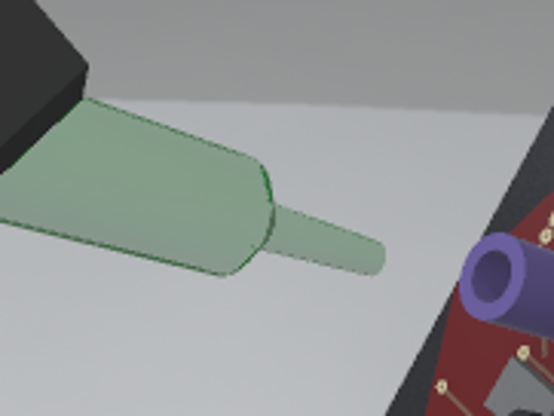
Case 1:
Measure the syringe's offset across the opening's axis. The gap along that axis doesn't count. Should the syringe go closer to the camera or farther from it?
Closer
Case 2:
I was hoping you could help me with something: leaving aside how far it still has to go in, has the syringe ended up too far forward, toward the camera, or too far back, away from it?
back
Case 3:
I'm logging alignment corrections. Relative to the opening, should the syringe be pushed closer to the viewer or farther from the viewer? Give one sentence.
It should be pushed closer to the viewer.
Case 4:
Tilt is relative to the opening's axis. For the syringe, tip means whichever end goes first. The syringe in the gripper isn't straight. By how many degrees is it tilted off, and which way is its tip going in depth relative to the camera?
6°, tip away from the camera
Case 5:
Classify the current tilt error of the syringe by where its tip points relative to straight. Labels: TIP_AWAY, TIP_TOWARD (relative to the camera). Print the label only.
TIP_AWAY
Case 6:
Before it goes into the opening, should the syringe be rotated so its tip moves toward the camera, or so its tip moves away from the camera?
It should be rotated so its tip moves toward the camera.
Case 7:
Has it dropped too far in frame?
Yes
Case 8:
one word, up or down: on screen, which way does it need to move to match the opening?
up
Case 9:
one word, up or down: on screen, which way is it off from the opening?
down
